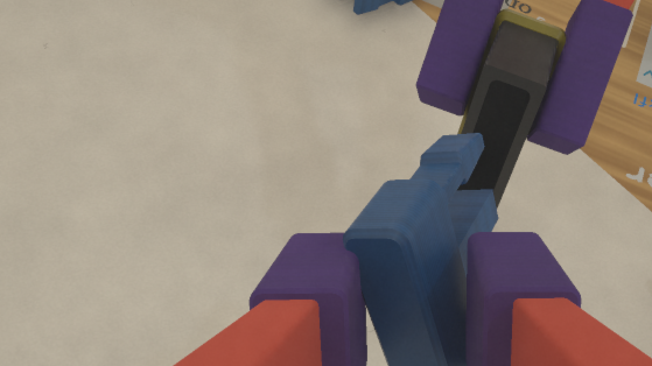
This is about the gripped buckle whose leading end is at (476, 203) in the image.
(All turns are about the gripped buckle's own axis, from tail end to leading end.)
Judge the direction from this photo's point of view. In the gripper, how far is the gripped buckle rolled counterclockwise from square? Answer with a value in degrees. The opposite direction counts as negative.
+15
